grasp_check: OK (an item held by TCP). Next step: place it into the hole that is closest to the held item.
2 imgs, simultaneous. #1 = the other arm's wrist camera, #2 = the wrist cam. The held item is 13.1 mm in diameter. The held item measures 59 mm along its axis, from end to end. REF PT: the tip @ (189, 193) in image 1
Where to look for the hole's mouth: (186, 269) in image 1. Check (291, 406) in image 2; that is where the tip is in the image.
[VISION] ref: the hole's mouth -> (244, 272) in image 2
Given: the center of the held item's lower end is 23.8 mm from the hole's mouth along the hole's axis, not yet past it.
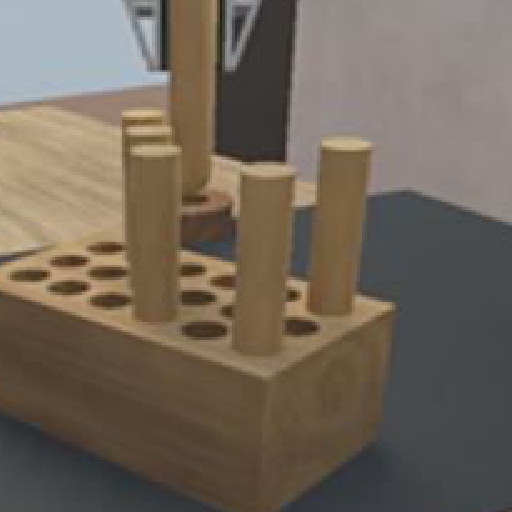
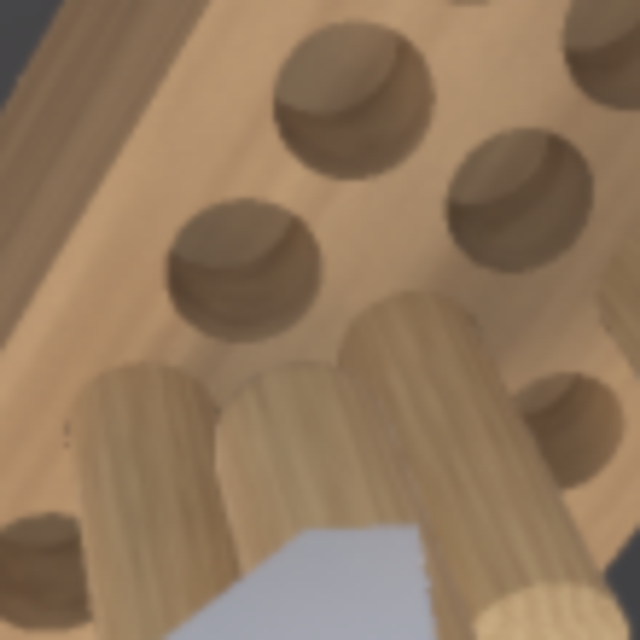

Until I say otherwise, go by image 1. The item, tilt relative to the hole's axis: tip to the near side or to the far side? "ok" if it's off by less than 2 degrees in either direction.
ok
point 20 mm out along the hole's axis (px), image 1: (187, 205)
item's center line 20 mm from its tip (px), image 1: (190, 122)
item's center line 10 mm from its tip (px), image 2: (314, 478)
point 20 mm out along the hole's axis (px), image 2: (282, 389)
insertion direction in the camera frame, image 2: [-0.28, -0.60, 0.75]
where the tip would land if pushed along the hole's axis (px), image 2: (245, 265)
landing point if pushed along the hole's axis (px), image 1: (188, 270)
